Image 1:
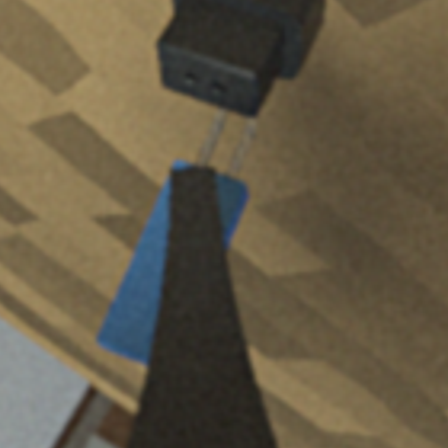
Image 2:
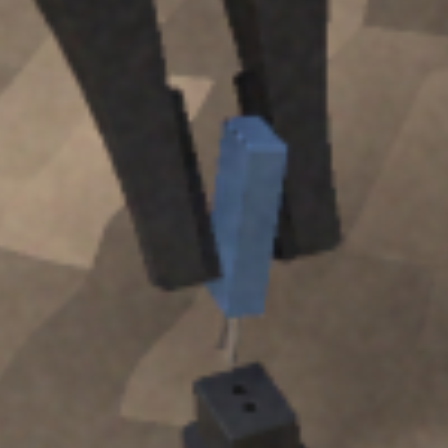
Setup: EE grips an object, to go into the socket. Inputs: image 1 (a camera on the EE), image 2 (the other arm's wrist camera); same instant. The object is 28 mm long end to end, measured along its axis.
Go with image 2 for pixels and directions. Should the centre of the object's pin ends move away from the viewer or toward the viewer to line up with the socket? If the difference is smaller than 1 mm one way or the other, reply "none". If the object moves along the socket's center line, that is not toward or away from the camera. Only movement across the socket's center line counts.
toward
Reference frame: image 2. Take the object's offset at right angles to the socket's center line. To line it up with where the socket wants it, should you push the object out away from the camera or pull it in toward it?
Pull in
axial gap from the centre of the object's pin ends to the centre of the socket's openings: 2.8 mm
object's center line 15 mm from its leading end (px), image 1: (185, 243)
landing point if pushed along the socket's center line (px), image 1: (248, 97)
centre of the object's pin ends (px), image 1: (237, 116)
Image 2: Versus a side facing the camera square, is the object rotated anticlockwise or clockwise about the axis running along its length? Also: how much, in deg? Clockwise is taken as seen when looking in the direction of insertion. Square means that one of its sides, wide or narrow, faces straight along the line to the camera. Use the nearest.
Can't tell exactly from this view: probably between 12 degrees anticlockwise and 51 degrees anticlockwise. I'd look again from closer, or from another side.
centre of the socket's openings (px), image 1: (205, 83)
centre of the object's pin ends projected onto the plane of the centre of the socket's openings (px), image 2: (226, 373)
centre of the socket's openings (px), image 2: (244, 397)
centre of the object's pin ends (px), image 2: (224, 354)
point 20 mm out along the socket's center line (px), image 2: (234, 254)
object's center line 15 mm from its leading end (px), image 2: (240, 239)
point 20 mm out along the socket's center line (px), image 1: (119, 228)
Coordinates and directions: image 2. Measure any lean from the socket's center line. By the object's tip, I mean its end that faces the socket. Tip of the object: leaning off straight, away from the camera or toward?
Toward
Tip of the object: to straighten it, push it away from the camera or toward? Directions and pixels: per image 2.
Away
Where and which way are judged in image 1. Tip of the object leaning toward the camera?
Yes
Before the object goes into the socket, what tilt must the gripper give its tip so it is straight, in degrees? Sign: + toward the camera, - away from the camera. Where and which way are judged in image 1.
-11°
